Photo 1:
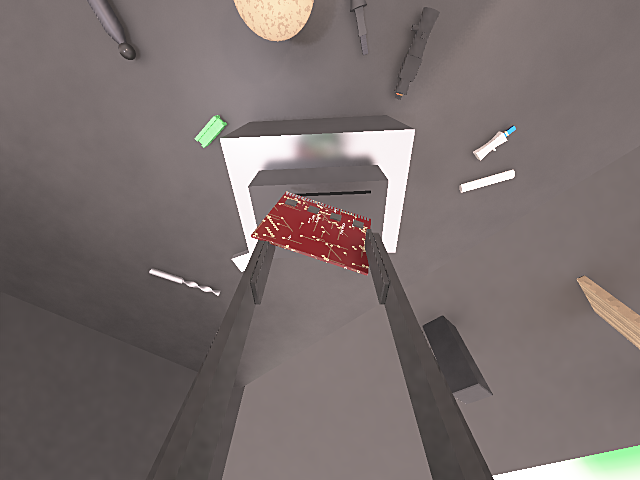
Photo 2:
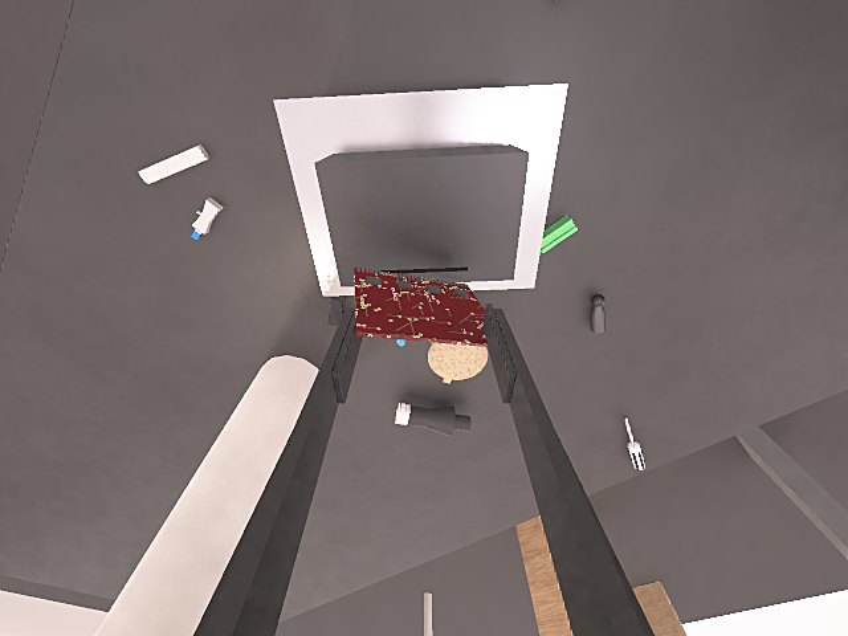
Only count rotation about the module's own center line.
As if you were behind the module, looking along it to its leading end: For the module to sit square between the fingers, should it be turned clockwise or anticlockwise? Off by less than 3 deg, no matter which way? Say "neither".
Anticlockwise
